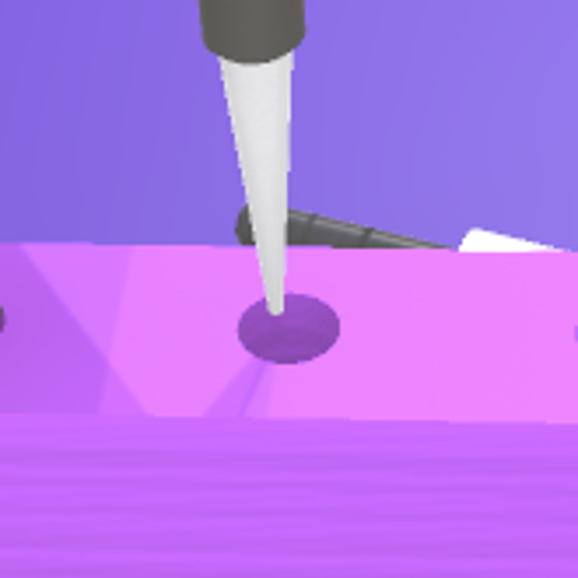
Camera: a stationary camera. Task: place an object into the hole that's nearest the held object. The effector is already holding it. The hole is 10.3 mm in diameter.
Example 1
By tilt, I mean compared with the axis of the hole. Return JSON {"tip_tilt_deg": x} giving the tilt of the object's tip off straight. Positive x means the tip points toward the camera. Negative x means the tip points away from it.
{"tip_tilt_deg": 4}
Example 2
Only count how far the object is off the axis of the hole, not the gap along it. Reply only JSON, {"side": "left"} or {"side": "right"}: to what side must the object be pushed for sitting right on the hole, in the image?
{"side": "right"}
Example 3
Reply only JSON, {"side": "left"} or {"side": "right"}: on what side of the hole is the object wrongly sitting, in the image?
{"side": "left"}
